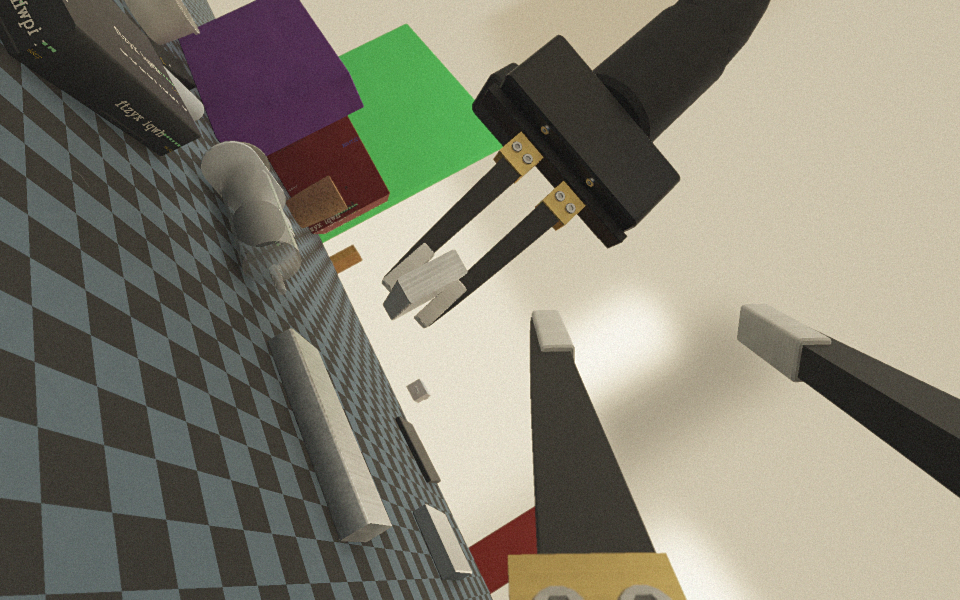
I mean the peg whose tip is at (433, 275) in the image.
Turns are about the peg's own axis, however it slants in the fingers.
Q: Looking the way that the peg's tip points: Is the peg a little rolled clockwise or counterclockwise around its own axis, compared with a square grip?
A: counterclockwise
